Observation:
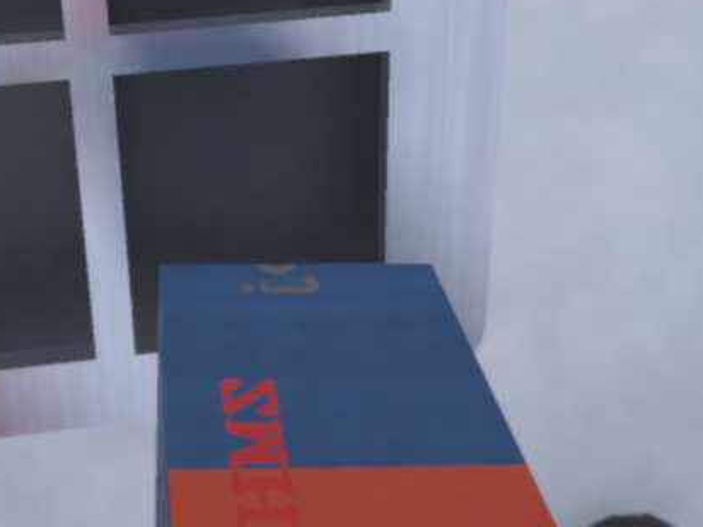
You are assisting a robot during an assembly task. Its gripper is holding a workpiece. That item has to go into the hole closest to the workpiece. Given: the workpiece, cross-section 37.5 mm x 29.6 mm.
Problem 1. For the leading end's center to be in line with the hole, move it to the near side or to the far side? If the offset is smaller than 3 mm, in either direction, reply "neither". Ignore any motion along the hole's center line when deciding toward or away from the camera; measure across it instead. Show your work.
Leading end at (284,394), hole at (256,209)
Gap along the axis ≈ 22.1 mm
Pushed straight in, it lands at (248,263)
Its miss has a component of 49.6 px to the far side
Scale that way ≈ 5.97 px/mm
Offset = 49.6 / 5.97 = 8.3 mm
=> Near side

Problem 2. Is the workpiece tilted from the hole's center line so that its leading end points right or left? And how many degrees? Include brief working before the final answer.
Leading end at (284,394)
10 mm back along its center line: (301,479)
If it were straight, that would be at (307,476)
The difference has a component of 6.5 px left
At about 9.63 px/mm, that's 6.5 / 9.63 = 0.7 mm
Its rear end leans asin(0.7 / 10) = 4° that way, so its leading end points right
=> 4° right

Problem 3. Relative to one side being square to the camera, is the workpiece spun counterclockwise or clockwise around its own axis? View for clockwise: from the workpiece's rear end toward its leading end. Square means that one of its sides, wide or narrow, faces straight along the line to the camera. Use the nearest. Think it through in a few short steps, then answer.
Across its leading end, its midline runs from (157,396) to (411,393)
Square to the camera, that would run from (159,416) to (411,372)
So it's rolled about 12° clockwise
=> Clockwise

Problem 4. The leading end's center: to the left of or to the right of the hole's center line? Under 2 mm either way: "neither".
Left

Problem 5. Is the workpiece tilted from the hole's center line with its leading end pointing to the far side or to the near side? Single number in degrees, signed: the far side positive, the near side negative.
-2

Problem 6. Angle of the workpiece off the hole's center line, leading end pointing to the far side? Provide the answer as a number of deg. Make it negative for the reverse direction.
-2

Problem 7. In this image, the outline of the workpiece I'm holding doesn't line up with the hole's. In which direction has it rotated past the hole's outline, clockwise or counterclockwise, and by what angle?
Clockwise, 4°.
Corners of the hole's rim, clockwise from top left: (112,75), (390,50), (383,327), (134,355)
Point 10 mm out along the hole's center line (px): (272,258)
